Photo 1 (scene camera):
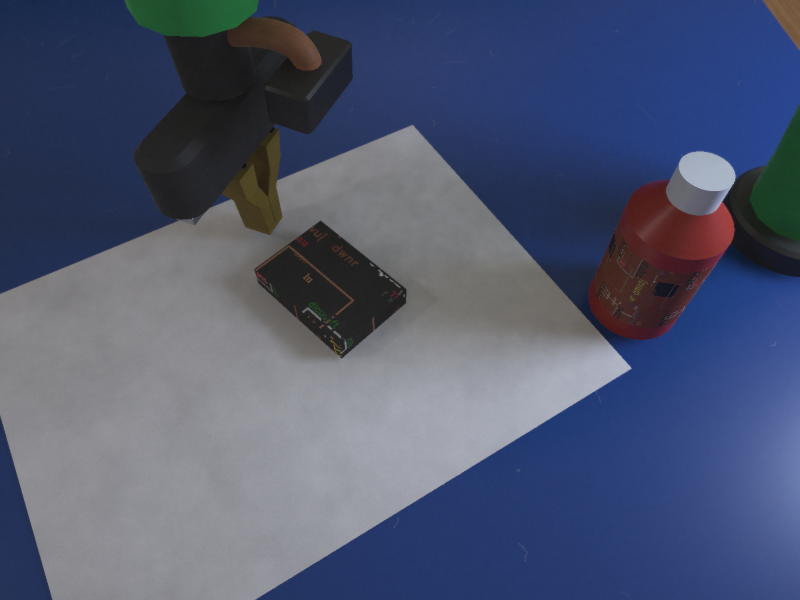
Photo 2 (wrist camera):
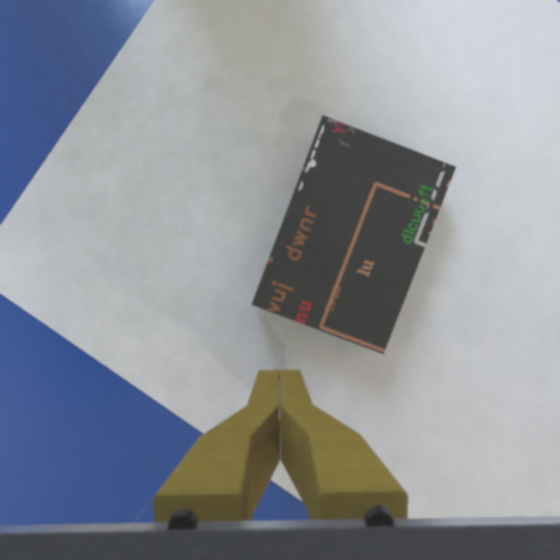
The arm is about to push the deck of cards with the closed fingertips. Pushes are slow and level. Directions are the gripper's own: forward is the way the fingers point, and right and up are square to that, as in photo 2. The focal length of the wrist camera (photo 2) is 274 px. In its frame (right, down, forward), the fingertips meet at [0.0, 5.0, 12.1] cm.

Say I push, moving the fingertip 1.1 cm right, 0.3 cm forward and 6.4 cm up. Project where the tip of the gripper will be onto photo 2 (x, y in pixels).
[302, 245]

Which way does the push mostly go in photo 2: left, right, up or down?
up

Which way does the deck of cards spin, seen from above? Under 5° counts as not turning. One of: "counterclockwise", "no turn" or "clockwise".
clockwise

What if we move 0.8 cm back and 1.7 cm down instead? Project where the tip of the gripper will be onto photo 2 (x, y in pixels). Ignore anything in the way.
[279, 441]

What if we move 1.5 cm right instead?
[314, 391]
